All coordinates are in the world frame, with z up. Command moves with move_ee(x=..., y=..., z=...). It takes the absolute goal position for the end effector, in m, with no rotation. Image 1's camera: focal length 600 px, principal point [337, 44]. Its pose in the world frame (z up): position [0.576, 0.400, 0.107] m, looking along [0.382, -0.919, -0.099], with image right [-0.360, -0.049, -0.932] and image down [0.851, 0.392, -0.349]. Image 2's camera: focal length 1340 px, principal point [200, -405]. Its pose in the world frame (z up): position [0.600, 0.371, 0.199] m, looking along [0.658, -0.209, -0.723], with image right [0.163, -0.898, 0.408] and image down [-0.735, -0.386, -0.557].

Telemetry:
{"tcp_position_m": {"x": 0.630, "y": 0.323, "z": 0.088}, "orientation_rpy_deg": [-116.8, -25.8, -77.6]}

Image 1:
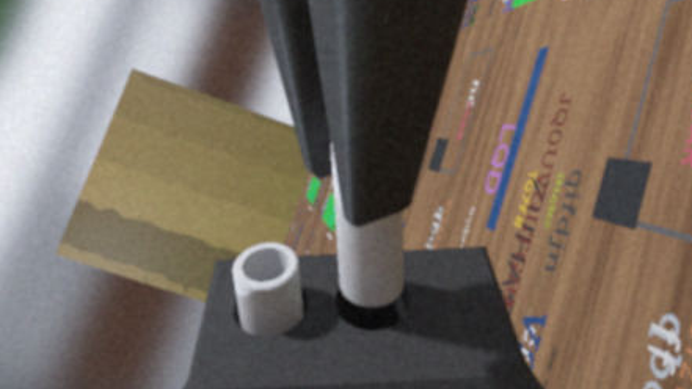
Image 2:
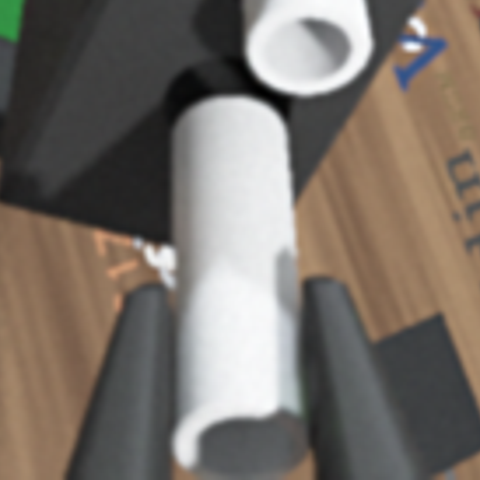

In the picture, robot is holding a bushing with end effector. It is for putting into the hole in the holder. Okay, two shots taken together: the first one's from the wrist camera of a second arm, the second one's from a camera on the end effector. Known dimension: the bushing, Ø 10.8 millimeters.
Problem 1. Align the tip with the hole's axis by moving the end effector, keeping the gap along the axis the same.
move_ee(x=0.630, y=0.323, z=0.088)
